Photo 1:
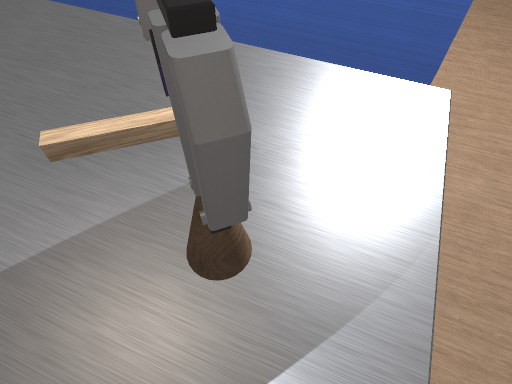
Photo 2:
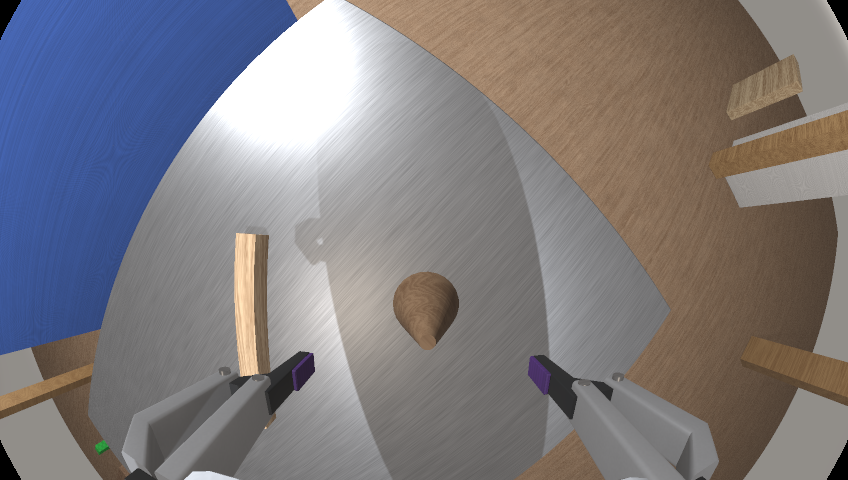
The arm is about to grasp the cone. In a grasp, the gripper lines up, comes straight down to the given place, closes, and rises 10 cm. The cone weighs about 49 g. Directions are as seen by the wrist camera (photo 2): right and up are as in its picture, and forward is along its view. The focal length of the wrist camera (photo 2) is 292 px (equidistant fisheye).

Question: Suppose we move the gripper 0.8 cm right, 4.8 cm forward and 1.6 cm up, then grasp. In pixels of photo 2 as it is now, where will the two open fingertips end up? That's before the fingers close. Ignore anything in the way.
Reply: (354, 305) and (516, 306)

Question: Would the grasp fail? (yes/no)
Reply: yes

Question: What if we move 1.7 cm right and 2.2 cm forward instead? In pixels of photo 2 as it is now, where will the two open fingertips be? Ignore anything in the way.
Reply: (360, 348) and (543, 346)

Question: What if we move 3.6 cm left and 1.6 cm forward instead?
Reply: (263, 342) and (444, 356)

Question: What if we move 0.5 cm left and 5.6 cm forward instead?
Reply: (337, 326) and (490, 329)

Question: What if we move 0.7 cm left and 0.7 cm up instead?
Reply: (299, 346) and (515, 352)

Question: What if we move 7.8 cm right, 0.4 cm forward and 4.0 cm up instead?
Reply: (494, 274) and (658, 269)

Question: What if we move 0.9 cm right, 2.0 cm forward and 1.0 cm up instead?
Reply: (343, 330) and (532, 331)

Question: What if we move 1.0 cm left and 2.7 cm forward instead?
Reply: (315, 341) and (493, 346)

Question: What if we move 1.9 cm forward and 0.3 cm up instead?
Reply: (326, 341) and (516, 344)
